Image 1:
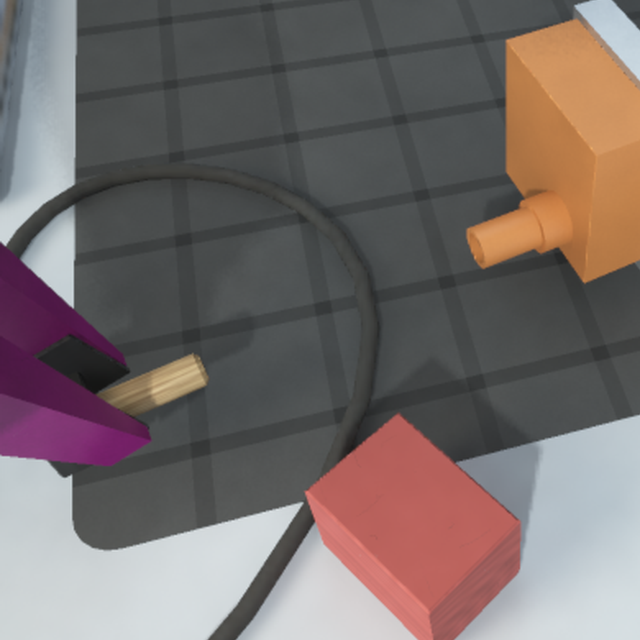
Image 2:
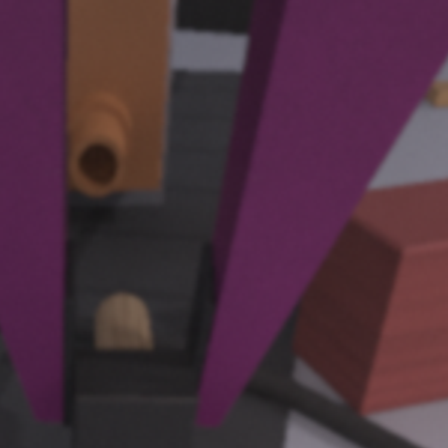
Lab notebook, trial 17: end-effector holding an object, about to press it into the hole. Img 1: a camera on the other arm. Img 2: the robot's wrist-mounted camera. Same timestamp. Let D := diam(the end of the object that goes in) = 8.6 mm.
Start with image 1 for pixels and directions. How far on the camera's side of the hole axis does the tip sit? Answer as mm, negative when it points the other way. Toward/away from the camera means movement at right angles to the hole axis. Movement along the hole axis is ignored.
3
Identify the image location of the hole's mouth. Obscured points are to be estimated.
(476, 248)
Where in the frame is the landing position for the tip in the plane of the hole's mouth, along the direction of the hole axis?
(482, 259)
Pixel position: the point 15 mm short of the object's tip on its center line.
(142, 394)
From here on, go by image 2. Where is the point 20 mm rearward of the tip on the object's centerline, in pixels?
(126, 381)
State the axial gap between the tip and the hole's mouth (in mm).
76
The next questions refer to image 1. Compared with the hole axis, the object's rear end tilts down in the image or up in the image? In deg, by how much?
2.1 deg down
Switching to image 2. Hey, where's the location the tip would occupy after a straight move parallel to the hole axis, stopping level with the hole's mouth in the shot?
(116, 165)
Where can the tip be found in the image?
(121, 317)
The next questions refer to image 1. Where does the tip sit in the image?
(204, 367)
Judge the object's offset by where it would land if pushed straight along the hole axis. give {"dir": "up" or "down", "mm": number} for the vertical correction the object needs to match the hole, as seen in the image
{"dir": "up", "mm": 3}
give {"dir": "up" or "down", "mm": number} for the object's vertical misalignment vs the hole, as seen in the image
{"dir": "down", "mm": 3}
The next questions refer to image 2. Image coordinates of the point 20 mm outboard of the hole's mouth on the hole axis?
(96, 197)
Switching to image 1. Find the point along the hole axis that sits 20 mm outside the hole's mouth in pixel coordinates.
(409, 274)
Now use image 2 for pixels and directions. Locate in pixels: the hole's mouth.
(97, 166)
